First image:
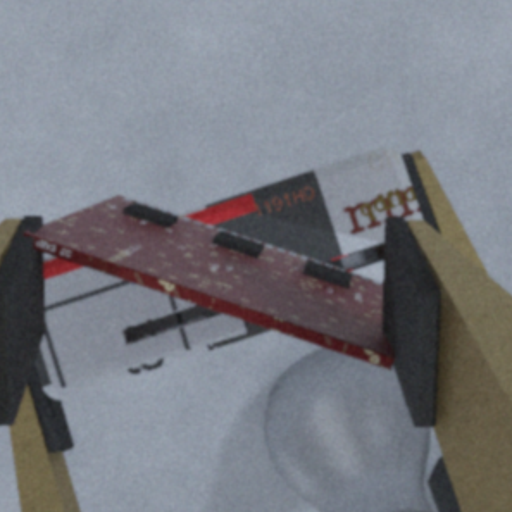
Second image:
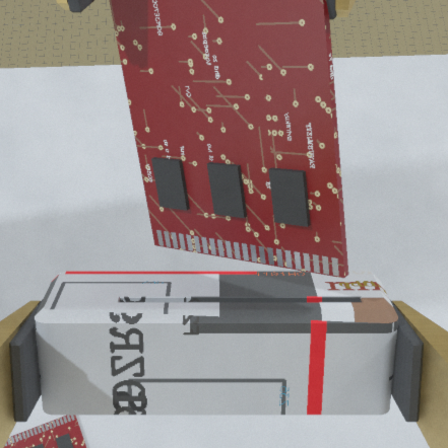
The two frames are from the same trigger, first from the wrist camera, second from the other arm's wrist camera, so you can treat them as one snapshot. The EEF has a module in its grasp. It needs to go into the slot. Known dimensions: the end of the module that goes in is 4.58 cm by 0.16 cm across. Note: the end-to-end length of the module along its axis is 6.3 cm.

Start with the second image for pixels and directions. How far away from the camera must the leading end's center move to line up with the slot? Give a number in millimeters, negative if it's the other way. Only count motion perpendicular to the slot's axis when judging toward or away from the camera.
-8

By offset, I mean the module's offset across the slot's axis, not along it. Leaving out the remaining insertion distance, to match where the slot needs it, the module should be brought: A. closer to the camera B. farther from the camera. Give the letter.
A

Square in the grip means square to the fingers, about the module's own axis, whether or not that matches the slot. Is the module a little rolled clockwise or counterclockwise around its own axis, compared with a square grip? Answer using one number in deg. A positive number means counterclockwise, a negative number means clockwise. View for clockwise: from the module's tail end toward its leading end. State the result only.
-18

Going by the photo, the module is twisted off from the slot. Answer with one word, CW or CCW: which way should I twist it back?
CCW

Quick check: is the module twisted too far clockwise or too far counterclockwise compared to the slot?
clockwise

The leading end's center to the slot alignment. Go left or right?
Left

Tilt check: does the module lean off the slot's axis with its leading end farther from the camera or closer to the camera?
Farther

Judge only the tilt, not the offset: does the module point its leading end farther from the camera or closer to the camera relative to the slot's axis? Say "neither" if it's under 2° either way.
Farther

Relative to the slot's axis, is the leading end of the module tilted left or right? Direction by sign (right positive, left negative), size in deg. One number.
8
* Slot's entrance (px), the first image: x=259, y=292
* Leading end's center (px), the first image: x=250, y=243
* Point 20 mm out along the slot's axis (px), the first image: x=264, y=298
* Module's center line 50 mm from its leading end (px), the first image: x=216, y=285
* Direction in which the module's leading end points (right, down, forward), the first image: [0.12, -0.03, 0.99]
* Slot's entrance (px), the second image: x=240, y=299
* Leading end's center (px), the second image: x=244, y=259
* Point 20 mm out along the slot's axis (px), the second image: x=241, y=199
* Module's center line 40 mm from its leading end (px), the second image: x=217, y=58
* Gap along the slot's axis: 5 mm
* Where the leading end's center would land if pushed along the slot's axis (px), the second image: x=243, y=282
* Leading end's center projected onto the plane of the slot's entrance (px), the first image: x=249, y=243

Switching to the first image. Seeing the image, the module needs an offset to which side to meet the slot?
The right

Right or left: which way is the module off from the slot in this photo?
It's off to the left.
